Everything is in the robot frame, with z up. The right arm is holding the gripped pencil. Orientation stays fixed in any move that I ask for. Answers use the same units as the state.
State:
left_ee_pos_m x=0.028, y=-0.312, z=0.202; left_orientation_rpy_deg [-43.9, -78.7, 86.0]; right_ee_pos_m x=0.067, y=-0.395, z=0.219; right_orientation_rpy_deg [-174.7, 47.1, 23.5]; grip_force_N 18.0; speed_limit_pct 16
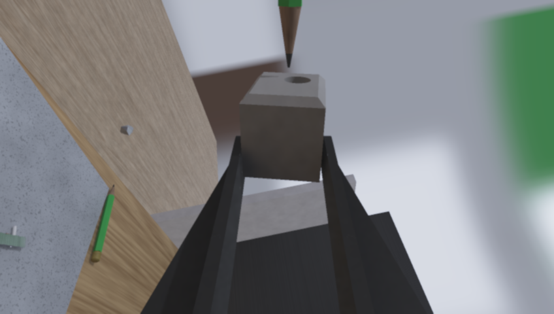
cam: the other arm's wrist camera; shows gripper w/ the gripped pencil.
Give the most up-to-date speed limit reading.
16%

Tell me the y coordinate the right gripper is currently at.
-0.395 m
